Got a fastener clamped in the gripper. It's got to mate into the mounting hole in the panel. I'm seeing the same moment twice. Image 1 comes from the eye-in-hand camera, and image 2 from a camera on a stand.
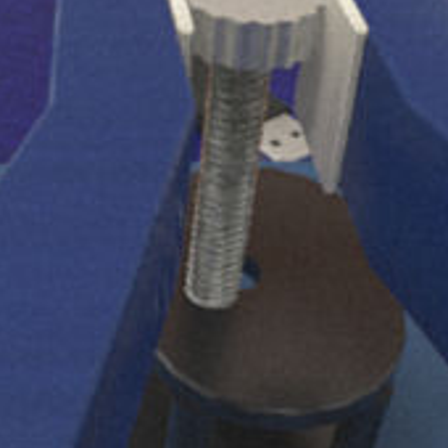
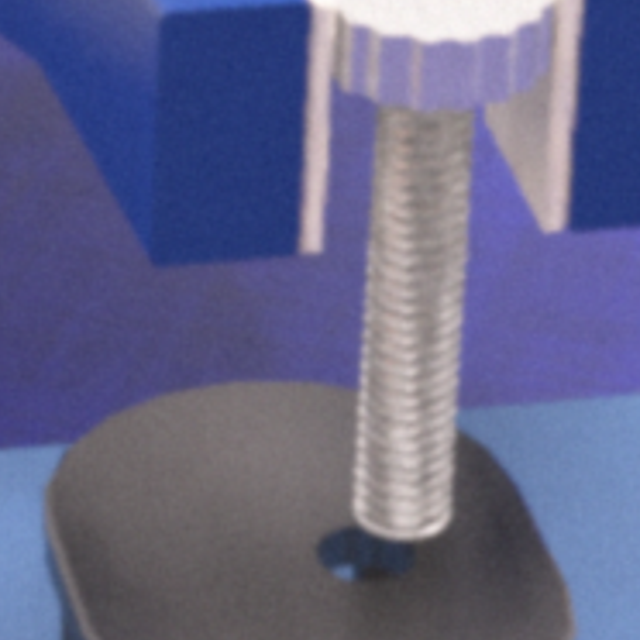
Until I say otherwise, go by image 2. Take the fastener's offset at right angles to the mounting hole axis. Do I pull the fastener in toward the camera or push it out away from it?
Pull it in toward the camera, 4.2 mm.
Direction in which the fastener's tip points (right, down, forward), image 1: [0.01, 0.84, 0.54]
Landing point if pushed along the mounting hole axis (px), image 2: [401, 517]
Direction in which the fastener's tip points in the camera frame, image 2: [-0.04, 0.89, 0.46]
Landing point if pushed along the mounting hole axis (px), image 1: [211, 292]
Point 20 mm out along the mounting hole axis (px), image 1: [256, 124]
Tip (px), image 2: [401, 515]
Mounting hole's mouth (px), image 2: [366, 552]
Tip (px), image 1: [212, 291]
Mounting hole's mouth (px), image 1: [234, 270]
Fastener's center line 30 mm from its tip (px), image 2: [427, 90]
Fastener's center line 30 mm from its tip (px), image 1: [242, 55]
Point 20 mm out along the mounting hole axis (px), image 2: [381, 269]
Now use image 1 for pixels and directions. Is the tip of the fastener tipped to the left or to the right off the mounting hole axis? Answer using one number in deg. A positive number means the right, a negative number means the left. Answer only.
0
